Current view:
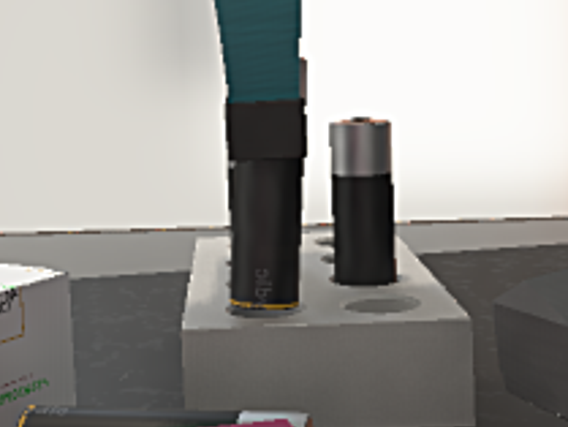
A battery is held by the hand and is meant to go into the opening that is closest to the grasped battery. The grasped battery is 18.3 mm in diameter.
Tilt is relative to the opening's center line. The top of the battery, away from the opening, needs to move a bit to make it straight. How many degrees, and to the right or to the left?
5° to the left
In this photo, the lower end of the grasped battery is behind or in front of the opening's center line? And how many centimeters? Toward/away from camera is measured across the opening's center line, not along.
Hard to tell from this view: somewhere between 1.0 cm in front and 0.3 cm behind. A closer look or another angle would help.
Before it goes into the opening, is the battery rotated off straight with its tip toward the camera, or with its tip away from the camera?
It's rotated with its tip toward the camera.
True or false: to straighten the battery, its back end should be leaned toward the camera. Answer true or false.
true
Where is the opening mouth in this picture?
(265, 308)
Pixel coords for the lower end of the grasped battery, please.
(263, 304)
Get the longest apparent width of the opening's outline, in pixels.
72
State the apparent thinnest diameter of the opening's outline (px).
18
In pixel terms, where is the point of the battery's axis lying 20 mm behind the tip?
(266, 228)
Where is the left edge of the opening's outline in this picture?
(229, 309)
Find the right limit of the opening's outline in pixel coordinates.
(301, 306)
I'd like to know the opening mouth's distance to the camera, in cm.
28.9 cm
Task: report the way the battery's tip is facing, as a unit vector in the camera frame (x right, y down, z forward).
[-0.04, 1.00, -0.01]
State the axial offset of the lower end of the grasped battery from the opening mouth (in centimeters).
0.2
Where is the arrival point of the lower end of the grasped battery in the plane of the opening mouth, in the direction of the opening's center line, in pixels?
(264, 314)
